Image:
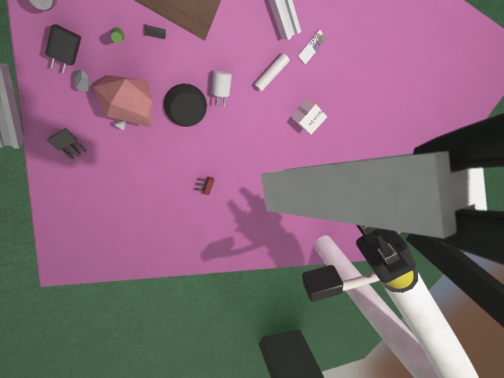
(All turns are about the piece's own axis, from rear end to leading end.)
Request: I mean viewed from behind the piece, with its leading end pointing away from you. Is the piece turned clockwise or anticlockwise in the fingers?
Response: Anticlockwise
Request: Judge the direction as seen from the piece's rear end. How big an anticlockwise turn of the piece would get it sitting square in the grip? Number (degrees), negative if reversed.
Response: -10
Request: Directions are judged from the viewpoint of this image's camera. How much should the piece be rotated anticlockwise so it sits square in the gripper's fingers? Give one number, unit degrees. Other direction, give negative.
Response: -10
